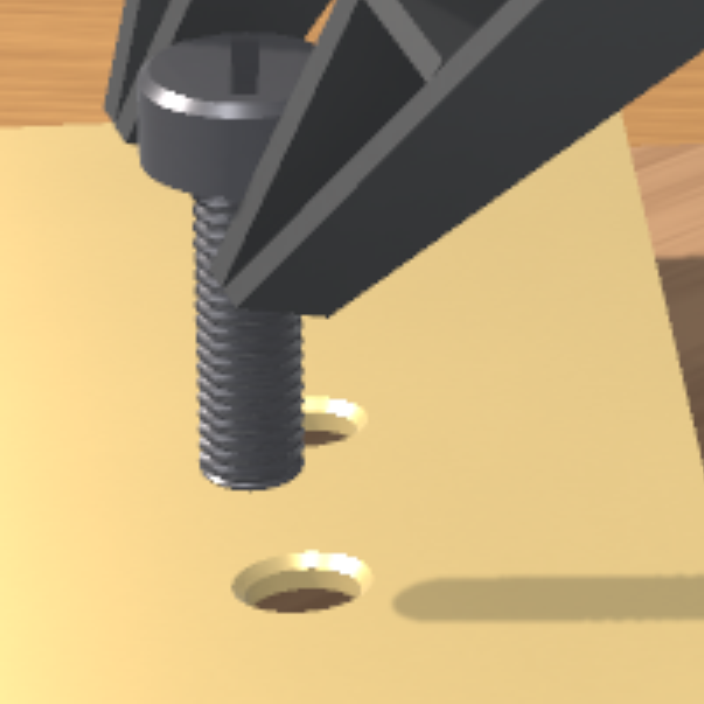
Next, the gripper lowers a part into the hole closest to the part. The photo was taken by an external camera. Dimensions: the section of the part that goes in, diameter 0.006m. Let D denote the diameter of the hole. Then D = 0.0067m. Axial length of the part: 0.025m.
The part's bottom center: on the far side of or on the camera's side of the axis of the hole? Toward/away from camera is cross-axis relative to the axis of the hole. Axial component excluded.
camera's side

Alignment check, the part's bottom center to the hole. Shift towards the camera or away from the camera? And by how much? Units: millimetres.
away, 2.7 mm

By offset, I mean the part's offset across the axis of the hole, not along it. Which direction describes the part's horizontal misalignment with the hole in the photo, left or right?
Left

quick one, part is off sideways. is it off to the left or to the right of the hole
to the left

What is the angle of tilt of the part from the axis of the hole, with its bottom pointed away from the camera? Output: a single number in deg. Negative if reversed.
5

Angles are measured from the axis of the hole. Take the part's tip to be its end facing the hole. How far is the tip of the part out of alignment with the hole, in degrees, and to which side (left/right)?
2 degrees, left

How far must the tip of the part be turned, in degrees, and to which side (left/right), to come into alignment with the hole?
2 degrees, right
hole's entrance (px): [302, 582]
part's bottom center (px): [252, 468]
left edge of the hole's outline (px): [243, 586]
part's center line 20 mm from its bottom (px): [245, 144]
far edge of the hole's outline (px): [300, 557]
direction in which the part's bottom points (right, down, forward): [-0.06, 0.91, 0.41]
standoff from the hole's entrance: 8.6 mm
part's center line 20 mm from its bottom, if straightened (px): [231, 134]
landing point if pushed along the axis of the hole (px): [260, 605]
